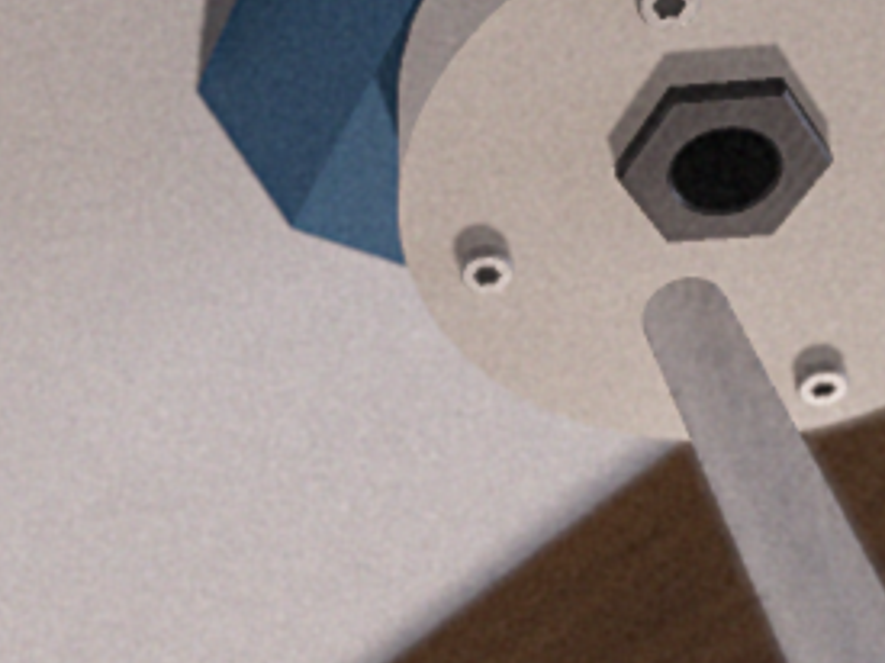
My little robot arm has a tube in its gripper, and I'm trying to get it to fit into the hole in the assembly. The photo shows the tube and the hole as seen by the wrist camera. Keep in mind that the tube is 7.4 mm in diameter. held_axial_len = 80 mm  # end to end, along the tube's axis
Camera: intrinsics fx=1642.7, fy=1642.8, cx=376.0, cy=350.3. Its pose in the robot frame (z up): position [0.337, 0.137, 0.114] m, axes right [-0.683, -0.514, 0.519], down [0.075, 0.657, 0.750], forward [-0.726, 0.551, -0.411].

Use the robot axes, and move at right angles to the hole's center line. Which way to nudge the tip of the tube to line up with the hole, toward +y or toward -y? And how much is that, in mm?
-y, 1.7 mm
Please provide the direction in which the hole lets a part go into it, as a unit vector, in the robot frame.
[-0.57, -0.08, -0.82]
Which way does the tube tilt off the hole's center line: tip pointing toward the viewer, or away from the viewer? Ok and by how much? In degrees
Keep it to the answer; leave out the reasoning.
Away, 12 degrees
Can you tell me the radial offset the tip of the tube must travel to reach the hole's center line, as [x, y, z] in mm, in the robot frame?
[-5.5, -1.7, 4.0]
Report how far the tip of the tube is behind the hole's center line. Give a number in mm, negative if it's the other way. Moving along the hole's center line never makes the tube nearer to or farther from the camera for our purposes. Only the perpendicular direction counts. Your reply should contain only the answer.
-3.8
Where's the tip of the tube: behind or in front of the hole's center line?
In front
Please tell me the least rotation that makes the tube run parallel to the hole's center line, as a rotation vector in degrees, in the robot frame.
[-12, -3, 9]
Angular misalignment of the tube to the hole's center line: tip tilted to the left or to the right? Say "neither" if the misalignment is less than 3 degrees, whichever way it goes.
Left
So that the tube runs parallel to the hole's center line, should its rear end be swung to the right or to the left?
Left
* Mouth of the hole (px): [724, 172]
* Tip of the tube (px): [685, 316]
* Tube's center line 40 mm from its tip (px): [839, 632]
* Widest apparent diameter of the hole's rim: 109 px
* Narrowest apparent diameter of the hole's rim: 80 px
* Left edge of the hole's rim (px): [671, 183]
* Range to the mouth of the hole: 15.8 cm
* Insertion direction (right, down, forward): [0.01, -0.71, 0.70]
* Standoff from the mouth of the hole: 21.4 mm
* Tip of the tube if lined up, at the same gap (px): [760, 333]
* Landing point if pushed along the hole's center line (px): [656, 154]
